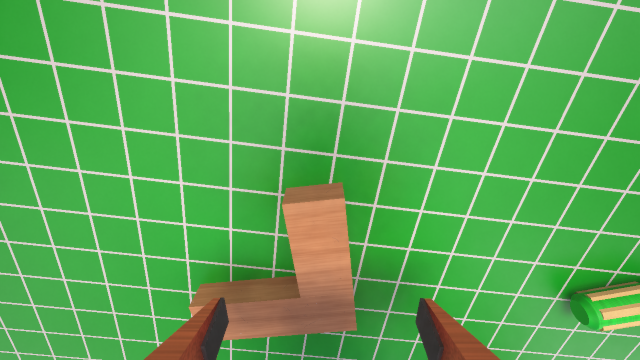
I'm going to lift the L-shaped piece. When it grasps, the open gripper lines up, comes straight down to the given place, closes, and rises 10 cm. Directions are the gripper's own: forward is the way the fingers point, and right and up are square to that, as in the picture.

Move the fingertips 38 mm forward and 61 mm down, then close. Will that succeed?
No

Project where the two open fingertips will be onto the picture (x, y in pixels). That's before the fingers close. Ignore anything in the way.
(258, 329) and (386, 329)

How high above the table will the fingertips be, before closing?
5 mm

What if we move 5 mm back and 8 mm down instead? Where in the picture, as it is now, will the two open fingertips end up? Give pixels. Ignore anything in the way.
(226, 331) and (418, 331)

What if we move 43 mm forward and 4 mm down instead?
(250, 252) and (393, 252)
